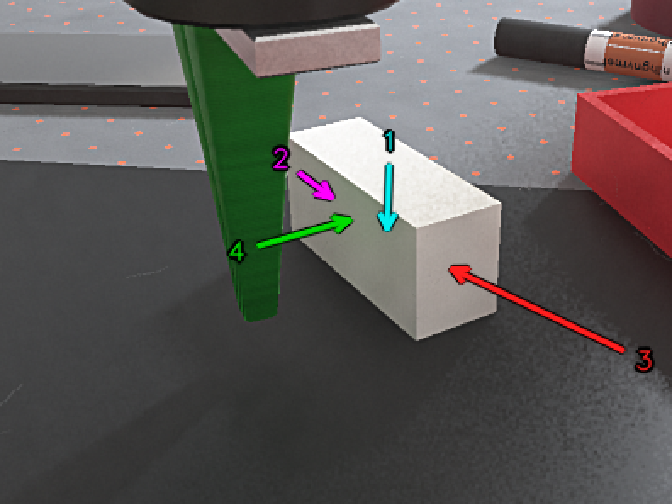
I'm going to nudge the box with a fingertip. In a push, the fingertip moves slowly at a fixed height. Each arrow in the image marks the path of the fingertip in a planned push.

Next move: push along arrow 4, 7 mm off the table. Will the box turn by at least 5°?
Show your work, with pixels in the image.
The push goes from (258, 245) to (348, 220).
In the image, it goes mostly right.
The center of mass is at (385, 219). Projected to the push's height, it's at (386, 245).
The push's line passes above the center of mass.
Pushing right, above the center of mass, turns it clockwise.
Answer: Yes
